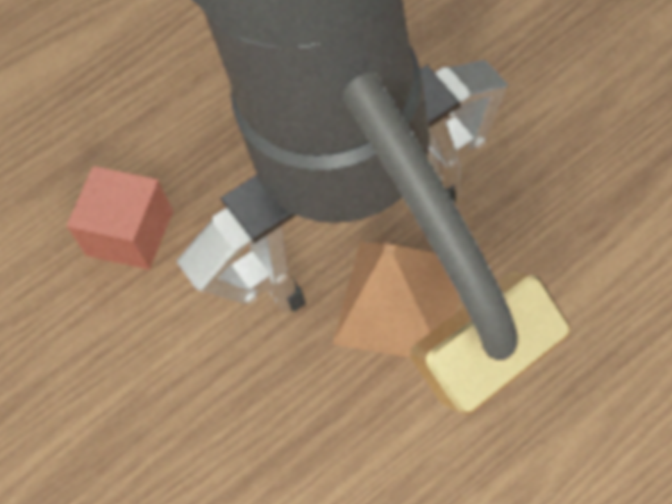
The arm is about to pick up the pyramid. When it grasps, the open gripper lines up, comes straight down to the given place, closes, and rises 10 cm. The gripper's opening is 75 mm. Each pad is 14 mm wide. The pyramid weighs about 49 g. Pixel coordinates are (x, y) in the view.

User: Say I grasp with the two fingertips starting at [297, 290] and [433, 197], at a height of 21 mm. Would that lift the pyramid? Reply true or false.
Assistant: false
